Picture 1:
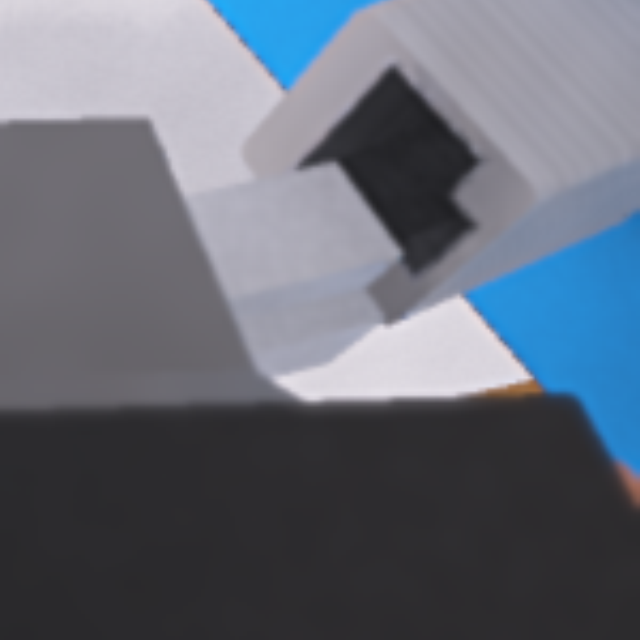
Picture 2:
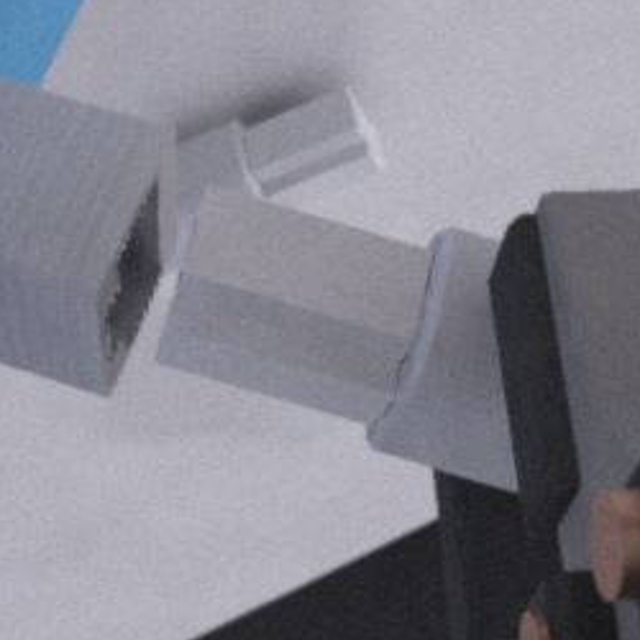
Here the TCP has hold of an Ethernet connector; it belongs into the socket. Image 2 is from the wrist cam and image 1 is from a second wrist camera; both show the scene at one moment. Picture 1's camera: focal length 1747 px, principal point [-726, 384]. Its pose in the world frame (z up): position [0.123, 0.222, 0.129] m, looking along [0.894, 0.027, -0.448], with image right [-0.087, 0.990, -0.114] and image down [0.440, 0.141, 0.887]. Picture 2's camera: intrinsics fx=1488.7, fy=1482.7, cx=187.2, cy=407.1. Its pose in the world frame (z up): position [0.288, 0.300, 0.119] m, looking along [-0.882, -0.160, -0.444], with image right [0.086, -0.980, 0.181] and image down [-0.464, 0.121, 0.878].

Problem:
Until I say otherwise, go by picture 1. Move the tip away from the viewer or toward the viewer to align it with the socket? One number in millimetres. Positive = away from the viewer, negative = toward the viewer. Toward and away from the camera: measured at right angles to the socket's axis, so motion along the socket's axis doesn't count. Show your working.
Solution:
Picture 1: tip at [306, 264], socket at [375, 172]
Picture 2: tip at [179, 272], socket at [140, 267]
Let g be the gap along the axis, d the offset away from picture 1's camera, and s the offset downward in picture 1
s ≈ 3.3 mm
In picture 1 it looks 5.2 mm out along the axis: 0.74 g + 0.67 d - 0.01 s = 5.2
In picture 2 it looks 2.5 mm out along the axis: 0.98 g - 0.15 d - 0.15 s = 2.5
Solving: g = 3.6 mm, d = 3.8 mm
Answer: -3.8
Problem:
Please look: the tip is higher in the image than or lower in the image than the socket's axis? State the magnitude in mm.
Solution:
3.3 mm lower
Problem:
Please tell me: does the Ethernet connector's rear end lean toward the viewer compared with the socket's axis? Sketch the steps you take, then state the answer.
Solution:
Tip at [306, 264]
10 mm back along its center line: [171, 296]
If it were straight, that would be at [168, 324]
The difference has a component of 13.0 px toward the viewer
At about 11.31 px/mm, that's 13.0 / 11.31 = 1.1 mm
Its rear end leans asin(1.1 / 10) = 6° that way, so its tip points away from the viewer
Answer: yes
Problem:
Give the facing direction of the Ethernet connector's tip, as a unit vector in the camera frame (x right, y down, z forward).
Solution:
[0.94, -0.21, 0.27]
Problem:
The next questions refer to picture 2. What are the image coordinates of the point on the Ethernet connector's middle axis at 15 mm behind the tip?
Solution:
[402, 338]
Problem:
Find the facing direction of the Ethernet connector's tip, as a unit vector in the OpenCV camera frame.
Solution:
[-0.96, -0.28, -0.02]
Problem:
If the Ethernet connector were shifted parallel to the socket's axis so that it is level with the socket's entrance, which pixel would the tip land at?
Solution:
[126, 256]
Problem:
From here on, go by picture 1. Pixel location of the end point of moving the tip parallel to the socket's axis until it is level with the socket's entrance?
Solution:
[355, 242]
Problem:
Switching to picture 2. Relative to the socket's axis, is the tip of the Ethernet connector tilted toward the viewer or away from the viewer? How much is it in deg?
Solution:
10° toward
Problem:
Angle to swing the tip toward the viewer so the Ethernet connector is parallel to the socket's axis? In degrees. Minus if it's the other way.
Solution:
-10
